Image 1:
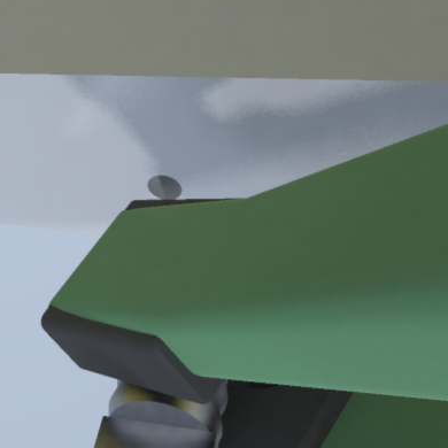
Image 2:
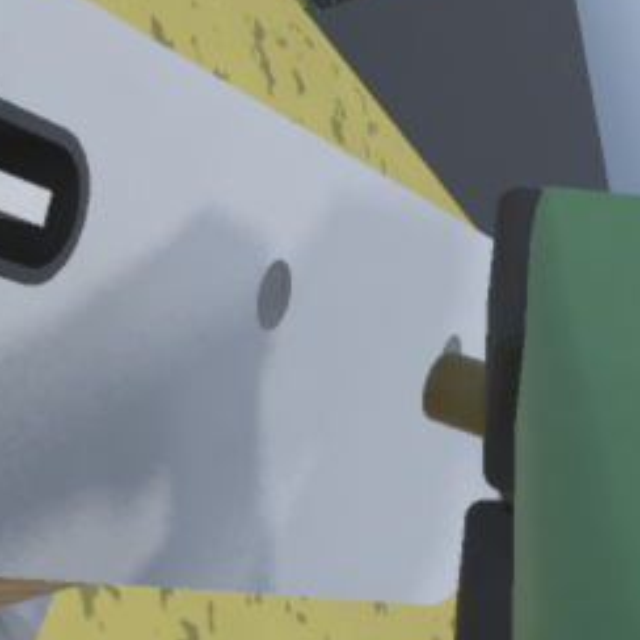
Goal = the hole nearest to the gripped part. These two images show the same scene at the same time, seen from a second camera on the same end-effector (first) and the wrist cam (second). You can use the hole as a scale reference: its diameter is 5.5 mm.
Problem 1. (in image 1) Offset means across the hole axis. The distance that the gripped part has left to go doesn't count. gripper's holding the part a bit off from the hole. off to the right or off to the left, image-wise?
to the right

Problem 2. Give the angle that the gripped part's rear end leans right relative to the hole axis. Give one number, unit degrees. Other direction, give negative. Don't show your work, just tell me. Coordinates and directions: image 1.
1

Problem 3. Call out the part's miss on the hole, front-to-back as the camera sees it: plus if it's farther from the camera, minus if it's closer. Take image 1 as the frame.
-7.0 mm

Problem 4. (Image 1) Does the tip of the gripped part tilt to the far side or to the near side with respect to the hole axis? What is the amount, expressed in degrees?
Far side, 7 degrees
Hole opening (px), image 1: [164, 187]
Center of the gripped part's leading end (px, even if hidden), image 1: [200, 263]
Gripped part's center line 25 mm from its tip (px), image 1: [166, 410]
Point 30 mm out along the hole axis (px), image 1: [115, 341]
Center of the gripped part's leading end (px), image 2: [439, 384]
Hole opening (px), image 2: [274, 295]
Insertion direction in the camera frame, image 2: [-0.91, -0.15, 0.38]
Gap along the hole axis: 18.4 mm
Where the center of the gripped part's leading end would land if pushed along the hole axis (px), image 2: [203, 334]
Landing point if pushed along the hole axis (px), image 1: [224, 171]
